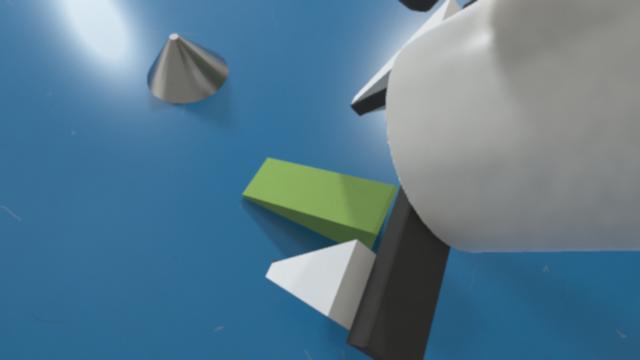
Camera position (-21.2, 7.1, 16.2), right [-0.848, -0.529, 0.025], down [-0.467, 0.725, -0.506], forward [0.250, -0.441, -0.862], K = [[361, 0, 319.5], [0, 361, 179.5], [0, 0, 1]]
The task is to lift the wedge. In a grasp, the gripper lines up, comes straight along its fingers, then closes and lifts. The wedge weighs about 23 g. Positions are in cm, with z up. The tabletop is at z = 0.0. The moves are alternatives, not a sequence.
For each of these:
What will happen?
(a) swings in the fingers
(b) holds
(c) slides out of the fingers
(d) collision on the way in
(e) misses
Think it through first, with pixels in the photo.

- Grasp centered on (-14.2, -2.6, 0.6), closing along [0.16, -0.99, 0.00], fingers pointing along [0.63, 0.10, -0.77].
Open fingertips: (262, 196) and (326, 84)
Their height above the table: 0.6 cm
Way in: a finger hits the wedge at (275, 200).
Answer: d

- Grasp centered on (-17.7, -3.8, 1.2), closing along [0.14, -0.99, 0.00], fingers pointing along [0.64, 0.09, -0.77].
Open fingertips: (335, 207) and (391, 89)
Their height above the table: 1.2 cm
Way in: a finger hits the wedge at (369, 210).
Answer: d

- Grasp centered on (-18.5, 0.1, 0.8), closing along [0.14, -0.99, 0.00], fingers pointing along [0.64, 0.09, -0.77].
Open fingertips: (303, 291) and (370, 146)
Their height above the table: 0.8 cm
Way in: clear.
The fingers overlap it by 2.8 cm from their tips.
Width at the pads: 2.5 cm
Once gripped, the pads press on it head-on.
Weight: about 23 g
Center of mass: (331, 204)
The pads can hold that.
Answer: b

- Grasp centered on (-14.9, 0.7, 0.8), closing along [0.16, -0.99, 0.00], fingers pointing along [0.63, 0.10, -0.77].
Open fingertips: (227, 259) and (304, 124)
Their height above the table: 0.8 cm
Way in: clear.
The fingers overlap it by 0.5 cm from their tips.
Width at the pads: 2.4 cm
Once gripped, the pads press on it head-on.
Weight: about 23 g
Center of mass: (331, 204)
The pads can hold that.
Answer: b

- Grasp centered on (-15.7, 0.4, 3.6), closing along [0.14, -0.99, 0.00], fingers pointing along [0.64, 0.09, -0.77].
Open fingertips: (233, 238) and (323, 89)
Their height above the table: 3.6 cm
Way in: clear.
Between the pads: nothing. They close 2.4 cm to the side of it.
Answer: e

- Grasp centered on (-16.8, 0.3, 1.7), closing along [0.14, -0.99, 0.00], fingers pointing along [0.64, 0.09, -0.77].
Open fingertips: (265, 269) and (341, 124)
Their height above the table: 1.7 cm
Way in: clear.
The fingers overlap it by 0.1 cm from their tips.
They meet a corner or a slope.
That's too steep for friction to hold.
Answer: c
